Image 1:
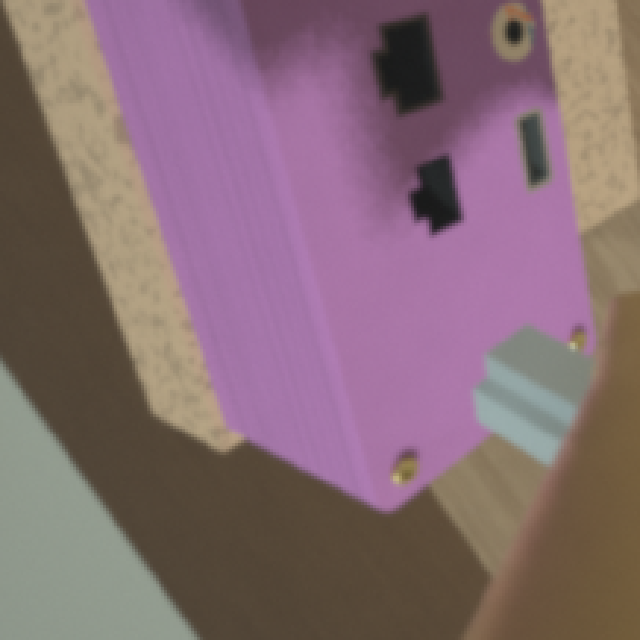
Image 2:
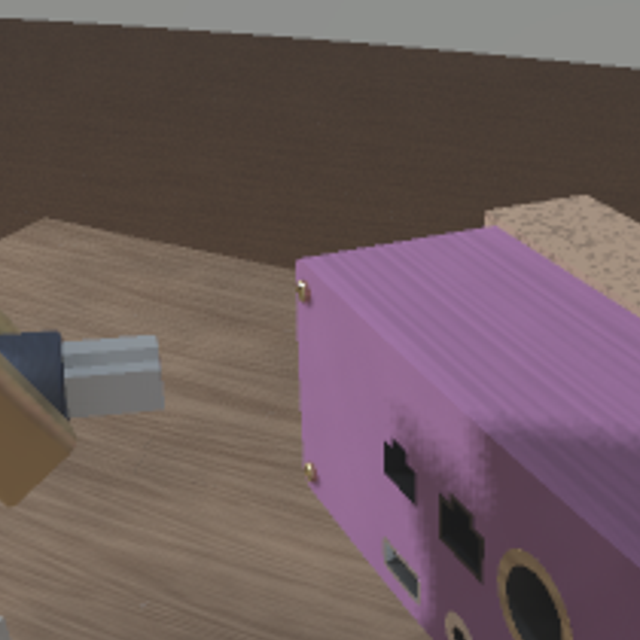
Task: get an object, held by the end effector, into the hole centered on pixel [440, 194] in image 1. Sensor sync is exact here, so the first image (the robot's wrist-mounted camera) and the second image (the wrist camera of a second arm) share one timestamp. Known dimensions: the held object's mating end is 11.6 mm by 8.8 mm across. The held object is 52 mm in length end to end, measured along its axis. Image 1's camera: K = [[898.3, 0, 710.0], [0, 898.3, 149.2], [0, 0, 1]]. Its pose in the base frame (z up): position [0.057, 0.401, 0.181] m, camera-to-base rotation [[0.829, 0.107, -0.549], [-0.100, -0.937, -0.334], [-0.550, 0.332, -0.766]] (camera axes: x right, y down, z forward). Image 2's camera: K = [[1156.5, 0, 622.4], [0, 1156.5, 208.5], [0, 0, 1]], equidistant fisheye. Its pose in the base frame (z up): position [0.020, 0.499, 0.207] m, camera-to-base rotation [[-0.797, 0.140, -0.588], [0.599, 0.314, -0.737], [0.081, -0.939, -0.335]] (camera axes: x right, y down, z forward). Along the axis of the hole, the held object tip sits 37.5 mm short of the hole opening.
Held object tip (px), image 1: x=508, y=375
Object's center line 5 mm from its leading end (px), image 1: x=540, y=394
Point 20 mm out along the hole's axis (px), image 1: x=532, y=214
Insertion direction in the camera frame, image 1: [-0.83, -0.11, 0.55]
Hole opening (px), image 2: x=399, y=472
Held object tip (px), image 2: x=160, y=373
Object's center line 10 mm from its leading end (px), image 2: x=96, y=379
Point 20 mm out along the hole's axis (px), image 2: x=290, y=501
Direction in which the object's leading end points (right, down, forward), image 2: [0.90, -0.06, 0.43]
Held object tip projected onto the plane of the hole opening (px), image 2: x=378, y=329
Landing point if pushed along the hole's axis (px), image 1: x=318, y=308

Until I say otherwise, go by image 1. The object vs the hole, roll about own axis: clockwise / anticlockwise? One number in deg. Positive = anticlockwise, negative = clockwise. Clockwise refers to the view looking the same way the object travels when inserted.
4

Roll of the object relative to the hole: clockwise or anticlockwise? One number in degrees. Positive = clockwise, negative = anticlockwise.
-4

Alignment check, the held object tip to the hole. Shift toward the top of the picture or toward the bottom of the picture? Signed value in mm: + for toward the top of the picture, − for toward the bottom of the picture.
21

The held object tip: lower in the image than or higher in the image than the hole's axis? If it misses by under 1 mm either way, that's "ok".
Lower

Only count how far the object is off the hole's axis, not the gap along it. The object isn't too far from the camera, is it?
No, it isn't.

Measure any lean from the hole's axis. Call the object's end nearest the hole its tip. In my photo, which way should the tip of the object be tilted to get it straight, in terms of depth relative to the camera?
Away from the camera

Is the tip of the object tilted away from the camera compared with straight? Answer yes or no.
no

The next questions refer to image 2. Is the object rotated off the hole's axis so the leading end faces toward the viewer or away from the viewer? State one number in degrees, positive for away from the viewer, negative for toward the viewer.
-9

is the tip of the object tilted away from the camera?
no
